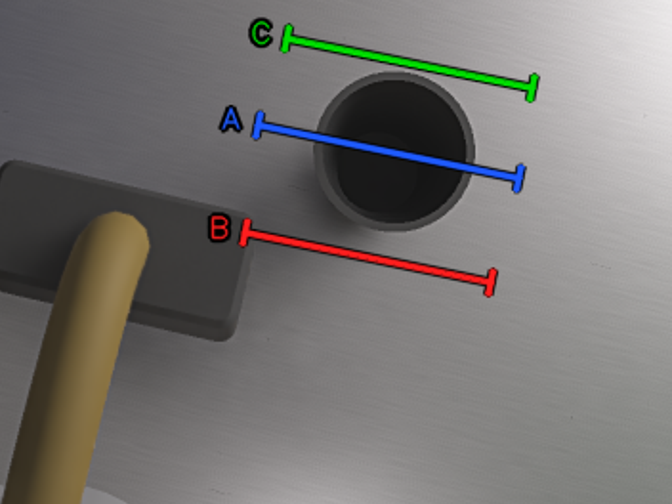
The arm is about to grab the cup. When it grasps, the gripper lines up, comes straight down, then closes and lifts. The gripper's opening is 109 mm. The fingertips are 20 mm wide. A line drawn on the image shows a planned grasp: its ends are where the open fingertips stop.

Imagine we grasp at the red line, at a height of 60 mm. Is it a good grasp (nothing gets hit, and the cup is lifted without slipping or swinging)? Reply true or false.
false
